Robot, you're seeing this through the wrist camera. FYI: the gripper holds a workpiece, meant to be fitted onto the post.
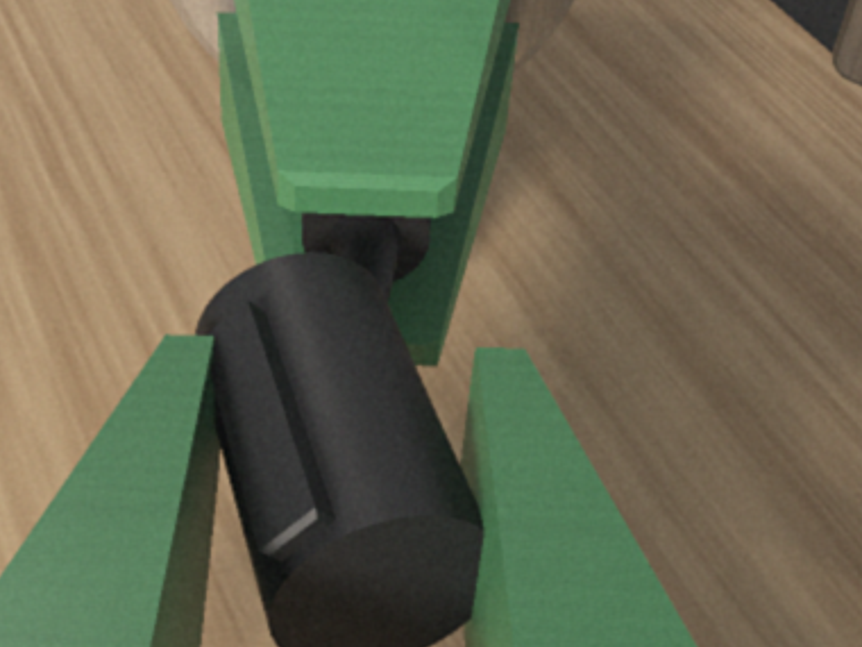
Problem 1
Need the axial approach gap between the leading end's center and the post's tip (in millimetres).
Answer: 2.9
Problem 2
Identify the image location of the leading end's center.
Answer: [290, 327]
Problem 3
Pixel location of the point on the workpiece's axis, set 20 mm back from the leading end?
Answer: [345, 482]
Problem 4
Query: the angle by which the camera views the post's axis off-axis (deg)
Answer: 43
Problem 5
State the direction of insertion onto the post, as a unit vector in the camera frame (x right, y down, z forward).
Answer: [0.04, -0.63, 0.78]
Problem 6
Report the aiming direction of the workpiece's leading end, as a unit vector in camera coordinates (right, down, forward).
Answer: [-0.26, -0.60, 0.75]
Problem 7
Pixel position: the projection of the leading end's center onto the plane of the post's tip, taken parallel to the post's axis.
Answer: [292, 306]
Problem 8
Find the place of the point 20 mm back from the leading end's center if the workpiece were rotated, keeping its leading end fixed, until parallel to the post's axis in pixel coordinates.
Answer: [276, 488]
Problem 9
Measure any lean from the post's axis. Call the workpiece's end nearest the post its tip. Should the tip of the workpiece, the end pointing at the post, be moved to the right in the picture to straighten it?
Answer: Yes
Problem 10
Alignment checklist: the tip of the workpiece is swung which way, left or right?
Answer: left
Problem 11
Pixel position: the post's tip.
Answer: [363, 309]
